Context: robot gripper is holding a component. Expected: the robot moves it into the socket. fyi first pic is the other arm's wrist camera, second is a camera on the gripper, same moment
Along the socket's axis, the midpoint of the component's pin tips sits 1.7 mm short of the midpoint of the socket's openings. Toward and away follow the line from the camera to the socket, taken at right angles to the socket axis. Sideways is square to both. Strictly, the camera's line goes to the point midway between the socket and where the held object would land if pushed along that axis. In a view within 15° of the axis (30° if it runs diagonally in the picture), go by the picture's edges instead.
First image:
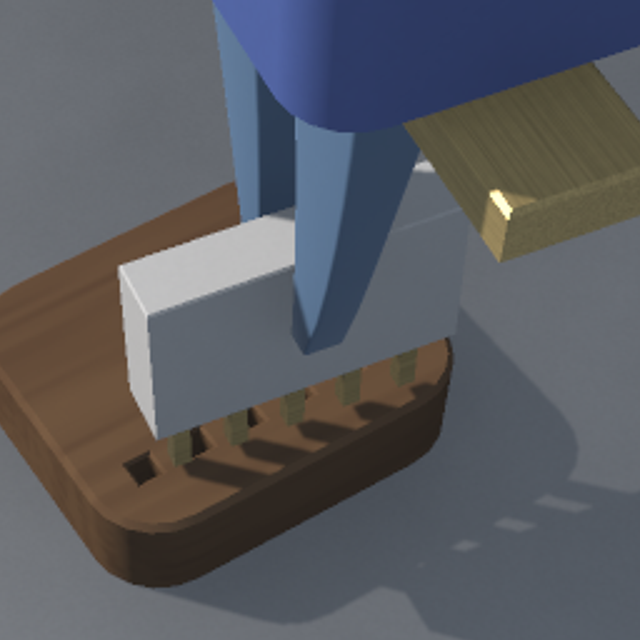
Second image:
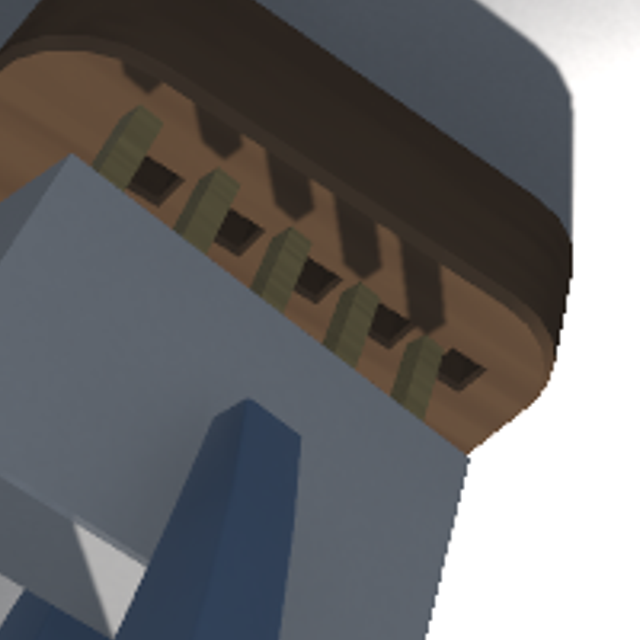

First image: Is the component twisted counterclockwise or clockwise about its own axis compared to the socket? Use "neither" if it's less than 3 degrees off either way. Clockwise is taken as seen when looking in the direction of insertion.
clockwise
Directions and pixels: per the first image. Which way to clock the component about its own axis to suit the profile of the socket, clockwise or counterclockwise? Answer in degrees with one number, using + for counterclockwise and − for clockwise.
9
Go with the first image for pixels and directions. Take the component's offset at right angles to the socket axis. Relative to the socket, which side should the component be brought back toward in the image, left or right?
Left
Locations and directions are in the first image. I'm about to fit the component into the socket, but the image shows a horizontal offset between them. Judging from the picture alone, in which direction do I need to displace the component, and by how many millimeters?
Left, 5.9 mm.
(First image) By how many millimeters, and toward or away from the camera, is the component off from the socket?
1.1 mm toward the camera.
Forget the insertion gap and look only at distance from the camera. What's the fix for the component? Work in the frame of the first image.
Move it away from the camera.
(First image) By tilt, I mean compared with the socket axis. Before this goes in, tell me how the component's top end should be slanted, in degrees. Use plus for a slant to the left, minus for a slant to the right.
-2°
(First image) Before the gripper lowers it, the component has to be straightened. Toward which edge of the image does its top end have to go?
Right
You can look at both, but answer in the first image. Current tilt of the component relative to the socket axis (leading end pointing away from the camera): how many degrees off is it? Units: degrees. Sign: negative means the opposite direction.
-1
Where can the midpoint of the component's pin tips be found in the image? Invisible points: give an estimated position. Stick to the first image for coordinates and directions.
[292, 417]
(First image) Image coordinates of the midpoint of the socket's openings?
[247, 415]
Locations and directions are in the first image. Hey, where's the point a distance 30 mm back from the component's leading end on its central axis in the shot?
[294, 261]
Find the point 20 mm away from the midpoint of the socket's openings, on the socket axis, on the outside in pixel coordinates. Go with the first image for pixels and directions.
[250, 319]
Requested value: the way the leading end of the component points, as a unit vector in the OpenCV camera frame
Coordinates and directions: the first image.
[0.09, 0.58, 0.81]
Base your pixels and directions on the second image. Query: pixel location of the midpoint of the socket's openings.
[309, 279]
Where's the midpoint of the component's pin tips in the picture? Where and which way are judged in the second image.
[292, 240]
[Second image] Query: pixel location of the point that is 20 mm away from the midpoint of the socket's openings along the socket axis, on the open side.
[235, 459]
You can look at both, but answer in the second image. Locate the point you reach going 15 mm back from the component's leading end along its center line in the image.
[233, 376]
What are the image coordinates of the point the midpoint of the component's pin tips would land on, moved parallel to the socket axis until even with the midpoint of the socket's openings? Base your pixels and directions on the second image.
[298, 227]
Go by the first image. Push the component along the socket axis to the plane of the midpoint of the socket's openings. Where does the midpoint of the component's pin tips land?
[291, 424]
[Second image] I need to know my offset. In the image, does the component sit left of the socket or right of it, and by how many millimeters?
Left of it, 2.6 mm
